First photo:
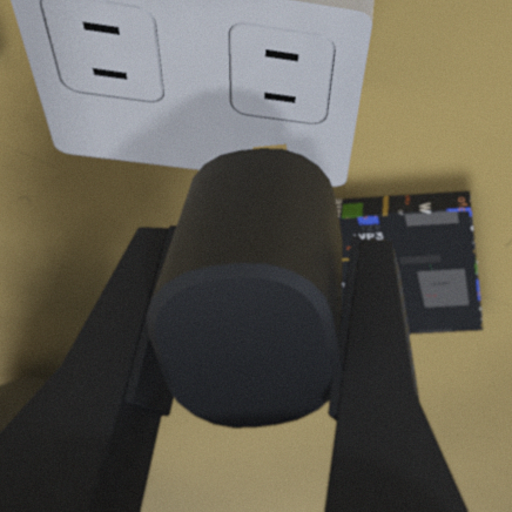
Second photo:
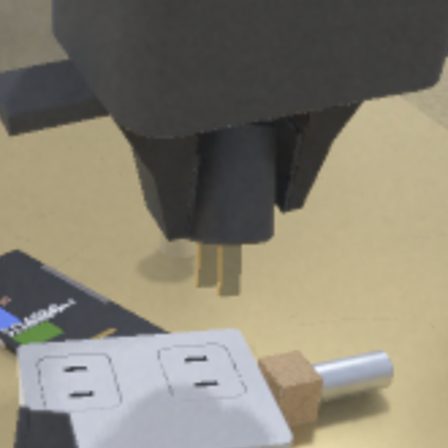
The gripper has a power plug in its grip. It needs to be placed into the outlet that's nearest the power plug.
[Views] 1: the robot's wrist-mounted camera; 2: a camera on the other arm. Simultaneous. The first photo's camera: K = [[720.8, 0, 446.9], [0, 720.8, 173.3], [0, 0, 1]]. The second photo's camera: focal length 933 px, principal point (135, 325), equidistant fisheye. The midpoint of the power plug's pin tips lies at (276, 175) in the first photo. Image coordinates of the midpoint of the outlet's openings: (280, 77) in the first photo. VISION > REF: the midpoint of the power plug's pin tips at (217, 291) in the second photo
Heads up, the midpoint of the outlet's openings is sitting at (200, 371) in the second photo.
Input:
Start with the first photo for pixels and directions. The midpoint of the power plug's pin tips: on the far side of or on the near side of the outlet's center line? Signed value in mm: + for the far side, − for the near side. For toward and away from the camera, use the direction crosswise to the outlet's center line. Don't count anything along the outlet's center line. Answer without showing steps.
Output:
0.1
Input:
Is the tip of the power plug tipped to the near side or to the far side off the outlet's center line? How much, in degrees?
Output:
19° to the far side
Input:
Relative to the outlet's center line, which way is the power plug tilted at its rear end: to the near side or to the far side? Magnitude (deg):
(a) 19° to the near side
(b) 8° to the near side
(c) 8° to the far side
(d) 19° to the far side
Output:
a
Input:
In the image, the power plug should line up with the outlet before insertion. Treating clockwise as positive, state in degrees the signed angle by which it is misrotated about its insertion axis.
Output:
-13°
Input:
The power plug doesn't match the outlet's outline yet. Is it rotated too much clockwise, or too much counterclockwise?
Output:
It's rotated too much counterclockwise.
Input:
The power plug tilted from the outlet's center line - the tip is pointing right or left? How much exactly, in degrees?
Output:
1° left
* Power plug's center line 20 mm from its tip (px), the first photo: (266, 236)
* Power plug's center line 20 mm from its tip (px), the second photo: (219, 220)
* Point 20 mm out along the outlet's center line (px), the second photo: (205, 314)
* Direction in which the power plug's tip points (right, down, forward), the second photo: [-0.01, 0.97, 0.25]
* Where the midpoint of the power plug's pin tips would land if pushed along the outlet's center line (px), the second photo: (210, 371)
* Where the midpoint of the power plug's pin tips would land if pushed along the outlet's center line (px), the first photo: (293, 80)
